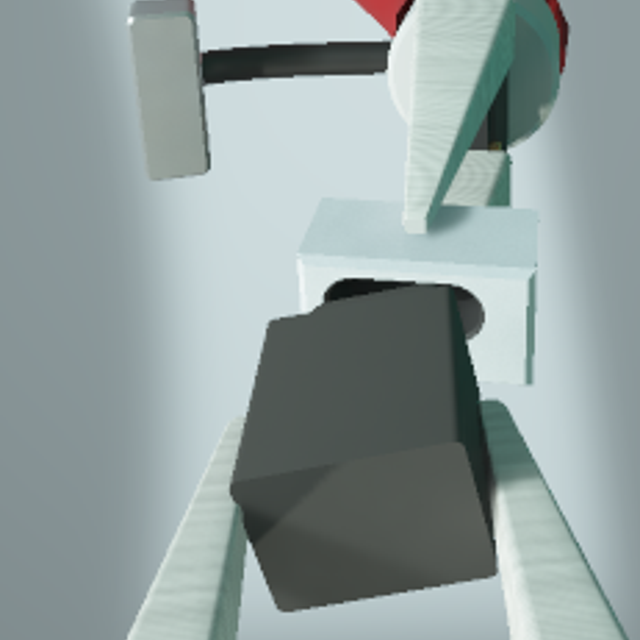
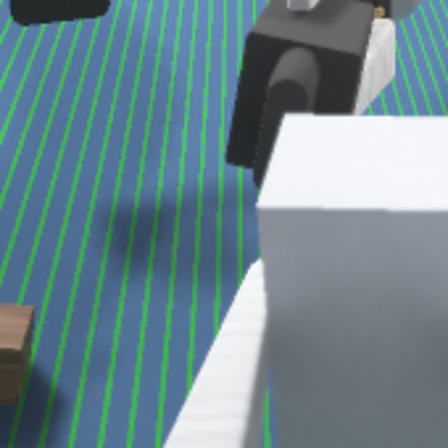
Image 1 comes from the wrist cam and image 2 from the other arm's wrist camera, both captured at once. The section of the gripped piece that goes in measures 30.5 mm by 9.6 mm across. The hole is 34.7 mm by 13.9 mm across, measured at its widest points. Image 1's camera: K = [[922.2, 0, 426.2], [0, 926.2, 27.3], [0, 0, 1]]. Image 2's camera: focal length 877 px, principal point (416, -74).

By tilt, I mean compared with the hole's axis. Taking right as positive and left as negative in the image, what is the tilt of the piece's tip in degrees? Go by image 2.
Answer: -2°

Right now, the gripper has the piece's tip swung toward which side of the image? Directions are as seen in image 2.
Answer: Left

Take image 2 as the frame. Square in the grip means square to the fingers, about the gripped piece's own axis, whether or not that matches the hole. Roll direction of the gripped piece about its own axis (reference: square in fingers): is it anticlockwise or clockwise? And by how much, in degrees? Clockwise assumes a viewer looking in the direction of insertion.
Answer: Anticlockwise, 12°

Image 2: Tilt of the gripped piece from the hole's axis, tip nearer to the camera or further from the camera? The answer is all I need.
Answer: Nearer

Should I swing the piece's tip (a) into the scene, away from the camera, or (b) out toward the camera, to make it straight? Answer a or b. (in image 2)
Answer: a

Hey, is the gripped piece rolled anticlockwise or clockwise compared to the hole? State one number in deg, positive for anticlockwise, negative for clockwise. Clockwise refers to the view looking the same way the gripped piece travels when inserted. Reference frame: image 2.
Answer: 12
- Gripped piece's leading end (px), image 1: (379, 311)
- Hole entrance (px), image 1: (402, 310)
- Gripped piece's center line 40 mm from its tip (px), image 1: (369, 485)
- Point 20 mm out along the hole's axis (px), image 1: (387, 374)
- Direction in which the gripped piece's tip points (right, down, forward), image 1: [-0.01, -0.36, 0.93]
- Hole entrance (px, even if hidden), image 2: (359, 221)
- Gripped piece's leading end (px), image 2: (280, 138)
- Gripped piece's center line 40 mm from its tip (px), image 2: (310, 65)
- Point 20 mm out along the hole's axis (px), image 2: (369, 155)
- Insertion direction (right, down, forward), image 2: [-0.04, 0.36, -0.93]
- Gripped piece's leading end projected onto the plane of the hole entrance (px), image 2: (255, 218)
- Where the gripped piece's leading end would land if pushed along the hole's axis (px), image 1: (399, 237)

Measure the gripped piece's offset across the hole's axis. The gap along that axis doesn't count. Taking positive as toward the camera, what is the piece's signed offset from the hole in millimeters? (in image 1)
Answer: +18.6 mm
